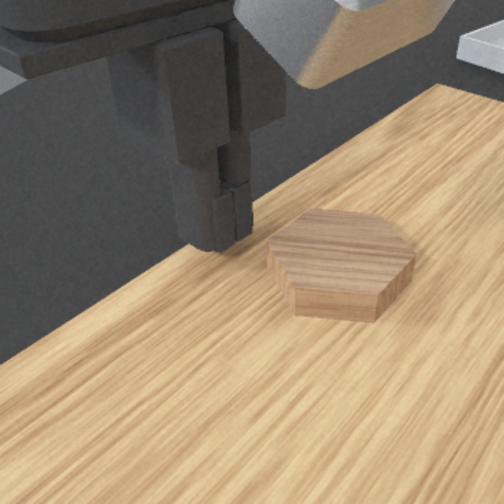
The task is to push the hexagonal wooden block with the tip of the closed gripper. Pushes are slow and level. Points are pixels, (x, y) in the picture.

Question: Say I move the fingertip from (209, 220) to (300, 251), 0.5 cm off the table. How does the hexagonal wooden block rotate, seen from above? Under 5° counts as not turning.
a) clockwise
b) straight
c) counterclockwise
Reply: b

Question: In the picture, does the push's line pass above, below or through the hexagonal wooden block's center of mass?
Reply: Through it
